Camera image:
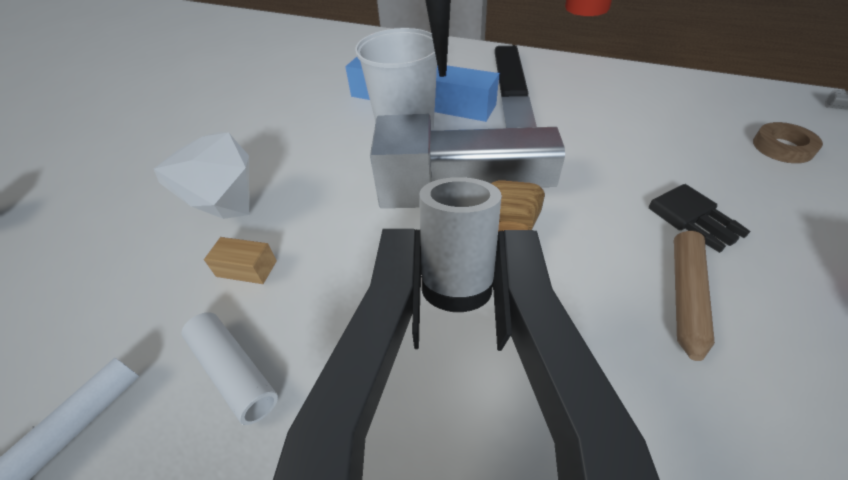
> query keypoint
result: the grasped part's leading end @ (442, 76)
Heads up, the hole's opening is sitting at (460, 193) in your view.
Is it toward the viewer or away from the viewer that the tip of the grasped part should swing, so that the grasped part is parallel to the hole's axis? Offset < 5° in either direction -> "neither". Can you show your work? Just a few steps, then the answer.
If it were straight, the grasped part would be seen about 80° from end-on
It's seen about 101° from end-on
Its tail end leans 101 - 80 = 21° away from the viewer, so its tip points toward the viewer
So: away
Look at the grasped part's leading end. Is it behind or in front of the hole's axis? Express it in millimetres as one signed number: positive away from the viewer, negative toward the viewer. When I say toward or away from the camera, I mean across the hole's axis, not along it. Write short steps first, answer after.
Tip at (442, 76), hole at (460, 193)
Gap along the axis ≈ 28.9 mm
Pushed straight in, it lands at (441, 195)
Its miss has a component of 1.8 px toward the viewer
Scale that way ≈ 1.66 px/mm
Offset = 1.8 / 1.66 = 1.1 mm
So: -1.1
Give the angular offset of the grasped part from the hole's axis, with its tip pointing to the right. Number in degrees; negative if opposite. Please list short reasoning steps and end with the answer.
Tip at (442, 76)
10 mm back along its center line: (439, 27)
If it were straight, that would be at (443, 25)
The difference has a component of 4.0 px to the left
At about 4.71 px/mm, that's 4.0 / 4.71 = 0.8 mm
Its tail end leans asin(0.8 / 10) = 5° that way, so its tip points to the right
So: 5
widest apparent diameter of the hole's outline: 60 px
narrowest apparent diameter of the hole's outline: 26 px
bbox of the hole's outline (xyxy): [430, 181, 490, 207]
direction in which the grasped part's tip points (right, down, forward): [0.07, 0.98, 0.19]
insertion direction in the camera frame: [0.01, 0.85, 0.53]
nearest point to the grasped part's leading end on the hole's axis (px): (464, 75)
